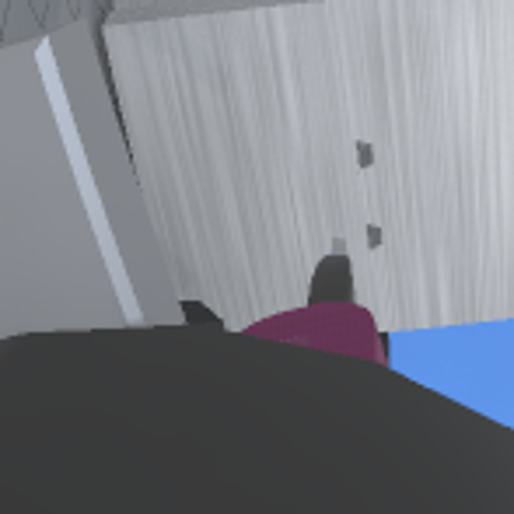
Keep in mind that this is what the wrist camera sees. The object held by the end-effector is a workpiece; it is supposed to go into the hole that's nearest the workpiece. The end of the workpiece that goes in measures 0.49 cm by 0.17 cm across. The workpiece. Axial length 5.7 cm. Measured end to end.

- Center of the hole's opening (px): (365, 155)
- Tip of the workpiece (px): (341, 250)
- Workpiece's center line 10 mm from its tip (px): (338, 277)
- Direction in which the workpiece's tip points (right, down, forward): [0.00, -0.22, 0.98]
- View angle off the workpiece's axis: 21.3°
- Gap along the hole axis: 26.6 mm
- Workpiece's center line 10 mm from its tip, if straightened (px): (341, 293)
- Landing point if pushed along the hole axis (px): (339, 158)

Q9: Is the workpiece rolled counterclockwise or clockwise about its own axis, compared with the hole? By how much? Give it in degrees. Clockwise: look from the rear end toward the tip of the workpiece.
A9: Unclear from this view: somewhere between 21.0° clockwise and 12.0° counterclockwise. A closer look or another angle would help.

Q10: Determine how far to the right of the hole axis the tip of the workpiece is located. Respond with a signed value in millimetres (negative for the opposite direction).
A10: -4.3

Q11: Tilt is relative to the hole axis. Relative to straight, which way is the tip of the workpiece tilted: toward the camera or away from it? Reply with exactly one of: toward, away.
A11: away

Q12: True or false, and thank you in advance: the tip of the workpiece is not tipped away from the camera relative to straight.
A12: False

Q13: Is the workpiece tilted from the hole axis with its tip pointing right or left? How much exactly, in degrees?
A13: Right, 2.3°
